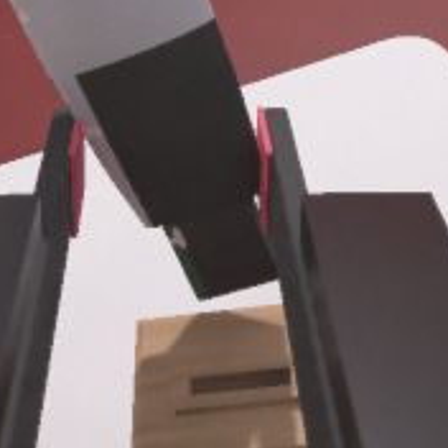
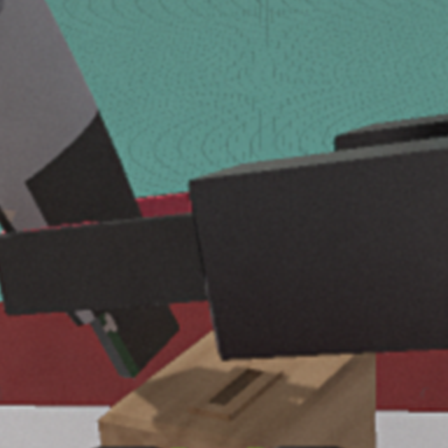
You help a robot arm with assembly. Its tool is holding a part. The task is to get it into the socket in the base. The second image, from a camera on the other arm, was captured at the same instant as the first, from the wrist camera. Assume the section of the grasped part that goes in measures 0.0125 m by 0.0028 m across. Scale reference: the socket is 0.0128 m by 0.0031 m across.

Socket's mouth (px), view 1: (240, 381)
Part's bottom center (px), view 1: (242, 285)
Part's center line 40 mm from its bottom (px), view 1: (116, 17)
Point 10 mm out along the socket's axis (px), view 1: (229, 319)
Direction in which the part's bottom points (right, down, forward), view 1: [0.41, 0.88, 0.25]
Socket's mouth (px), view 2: (236, 386)
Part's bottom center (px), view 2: (151, 353)
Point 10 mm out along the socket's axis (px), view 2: (232, 324)
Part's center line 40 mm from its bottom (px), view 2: (26, 125)
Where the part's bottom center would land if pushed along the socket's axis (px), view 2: (152, 366)
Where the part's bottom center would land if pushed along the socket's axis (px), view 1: (244, 298)
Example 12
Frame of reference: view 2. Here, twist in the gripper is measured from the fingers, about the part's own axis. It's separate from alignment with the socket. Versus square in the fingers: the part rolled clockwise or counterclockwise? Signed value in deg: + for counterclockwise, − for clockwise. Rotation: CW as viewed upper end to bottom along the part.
-16
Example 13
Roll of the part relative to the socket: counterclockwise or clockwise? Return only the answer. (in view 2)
Clockwise
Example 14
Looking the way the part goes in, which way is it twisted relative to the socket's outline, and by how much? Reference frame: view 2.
Clockwise, 11°
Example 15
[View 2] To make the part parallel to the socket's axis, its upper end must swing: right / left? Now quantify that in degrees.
Right, 20 degrees
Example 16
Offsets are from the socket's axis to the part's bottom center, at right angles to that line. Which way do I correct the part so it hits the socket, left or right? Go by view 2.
right
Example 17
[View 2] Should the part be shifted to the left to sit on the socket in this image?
No
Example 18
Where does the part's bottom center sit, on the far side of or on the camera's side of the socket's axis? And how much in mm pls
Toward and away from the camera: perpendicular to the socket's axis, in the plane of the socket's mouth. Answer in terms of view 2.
Far side, 9.4 mm
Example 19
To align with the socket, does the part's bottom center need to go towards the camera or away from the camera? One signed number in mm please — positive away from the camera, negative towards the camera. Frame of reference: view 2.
-9.4
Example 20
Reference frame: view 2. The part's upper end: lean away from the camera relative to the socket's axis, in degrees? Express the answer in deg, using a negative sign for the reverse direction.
-7
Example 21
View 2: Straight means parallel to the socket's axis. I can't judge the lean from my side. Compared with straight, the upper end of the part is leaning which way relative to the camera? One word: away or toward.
toward
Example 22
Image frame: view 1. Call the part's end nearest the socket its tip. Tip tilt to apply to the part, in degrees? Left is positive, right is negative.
+15°
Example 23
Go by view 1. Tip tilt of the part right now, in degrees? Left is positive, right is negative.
-15°
